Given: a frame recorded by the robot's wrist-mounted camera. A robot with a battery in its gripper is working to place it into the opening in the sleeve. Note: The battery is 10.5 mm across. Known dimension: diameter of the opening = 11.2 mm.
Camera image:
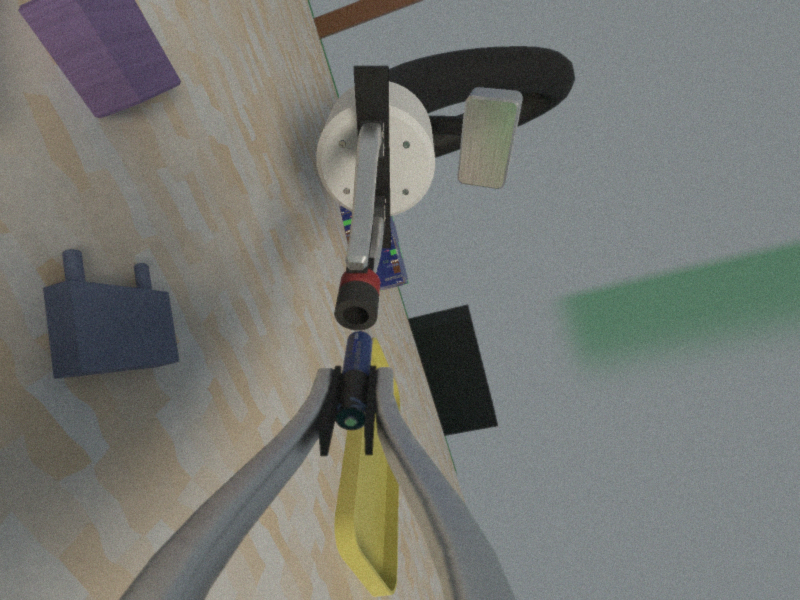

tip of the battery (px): (359, 341)
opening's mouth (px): (355, 315)
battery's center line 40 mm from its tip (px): (352, 410)
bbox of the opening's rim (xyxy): [342, 306, 368, 324]
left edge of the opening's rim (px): (342, 314)
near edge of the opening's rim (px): (357, 306)
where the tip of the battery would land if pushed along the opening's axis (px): (362, 321)

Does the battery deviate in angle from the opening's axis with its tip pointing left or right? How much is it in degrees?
0°

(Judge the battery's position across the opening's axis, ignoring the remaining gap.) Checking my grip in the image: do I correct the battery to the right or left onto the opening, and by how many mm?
Left, 3 mm

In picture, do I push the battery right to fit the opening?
No

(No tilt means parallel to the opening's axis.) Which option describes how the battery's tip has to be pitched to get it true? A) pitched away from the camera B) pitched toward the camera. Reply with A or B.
B

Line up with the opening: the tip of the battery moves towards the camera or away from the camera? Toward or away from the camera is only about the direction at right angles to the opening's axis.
towards

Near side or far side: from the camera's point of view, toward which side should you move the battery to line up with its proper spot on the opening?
Near side
